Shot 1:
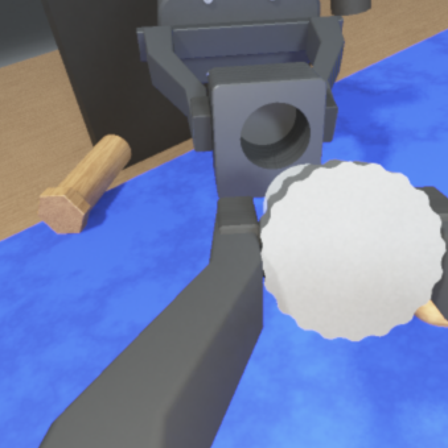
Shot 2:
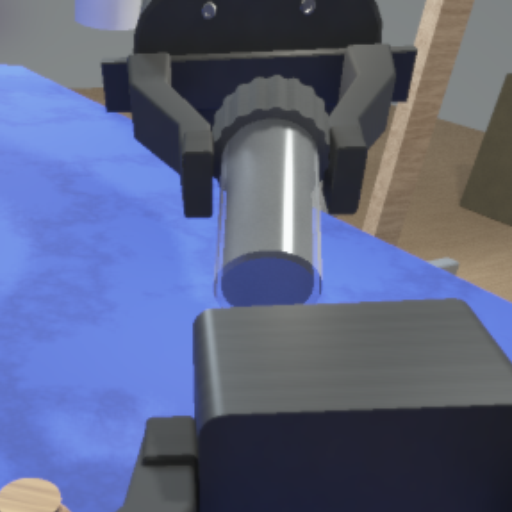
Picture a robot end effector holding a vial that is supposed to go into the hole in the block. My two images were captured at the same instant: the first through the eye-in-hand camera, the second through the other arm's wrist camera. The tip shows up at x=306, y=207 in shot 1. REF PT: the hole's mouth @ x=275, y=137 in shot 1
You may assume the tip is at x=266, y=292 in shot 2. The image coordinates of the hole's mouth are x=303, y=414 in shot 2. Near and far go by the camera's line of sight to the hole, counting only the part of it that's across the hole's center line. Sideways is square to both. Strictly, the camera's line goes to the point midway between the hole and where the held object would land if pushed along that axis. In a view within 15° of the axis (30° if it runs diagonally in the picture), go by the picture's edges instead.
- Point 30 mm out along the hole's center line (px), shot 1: x=291, y=168
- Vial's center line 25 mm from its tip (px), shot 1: x=319, y=221
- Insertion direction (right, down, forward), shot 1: [-0.08, -0.49, 0.87]
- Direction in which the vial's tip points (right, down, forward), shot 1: [0.05, -0.14, 0.99]
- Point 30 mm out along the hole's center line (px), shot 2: x=280, y=329
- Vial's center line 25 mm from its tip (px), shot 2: x=268, y=219
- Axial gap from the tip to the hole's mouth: 52.3 mm
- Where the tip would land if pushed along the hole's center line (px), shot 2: x=301, y=426
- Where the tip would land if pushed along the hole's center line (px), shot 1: x=275, y=143
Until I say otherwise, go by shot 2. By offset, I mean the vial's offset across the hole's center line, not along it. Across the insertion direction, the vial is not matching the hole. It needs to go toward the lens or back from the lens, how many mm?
Toward the lens, 2.5 mm.
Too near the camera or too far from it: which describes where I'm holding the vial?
Too far from it.
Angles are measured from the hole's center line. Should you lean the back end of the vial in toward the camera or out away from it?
away
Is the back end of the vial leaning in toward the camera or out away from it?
toward
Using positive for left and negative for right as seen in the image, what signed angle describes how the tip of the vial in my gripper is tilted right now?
12°
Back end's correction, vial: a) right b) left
b
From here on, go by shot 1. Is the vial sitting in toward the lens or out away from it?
out
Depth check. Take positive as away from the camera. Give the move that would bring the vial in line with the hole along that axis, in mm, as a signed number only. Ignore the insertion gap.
-2.5
